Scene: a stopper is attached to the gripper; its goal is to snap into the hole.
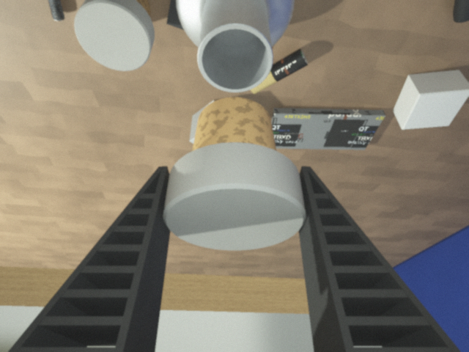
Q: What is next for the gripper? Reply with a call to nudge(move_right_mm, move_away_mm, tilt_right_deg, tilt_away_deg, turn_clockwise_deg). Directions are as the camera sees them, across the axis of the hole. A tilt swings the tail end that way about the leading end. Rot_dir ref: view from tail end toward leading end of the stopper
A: nudge(0.4, -0.1, 0, 0, 0)
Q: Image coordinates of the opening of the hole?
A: (235, 62)
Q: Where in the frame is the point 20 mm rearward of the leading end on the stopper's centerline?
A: (234, 165)
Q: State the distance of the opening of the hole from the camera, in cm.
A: 15.5 cm
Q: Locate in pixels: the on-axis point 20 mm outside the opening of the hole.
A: (235, 87)
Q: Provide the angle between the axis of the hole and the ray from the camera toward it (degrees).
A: 33
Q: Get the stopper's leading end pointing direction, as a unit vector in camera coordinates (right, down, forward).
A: [0.00, -0.81, 0.58]
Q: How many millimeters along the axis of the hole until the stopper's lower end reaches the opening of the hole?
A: 45 mm
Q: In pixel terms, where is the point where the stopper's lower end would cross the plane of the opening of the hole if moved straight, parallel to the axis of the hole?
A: (234, 62)
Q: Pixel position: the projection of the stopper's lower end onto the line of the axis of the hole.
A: (235, 126)
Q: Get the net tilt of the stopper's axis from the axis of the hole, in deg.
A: 0
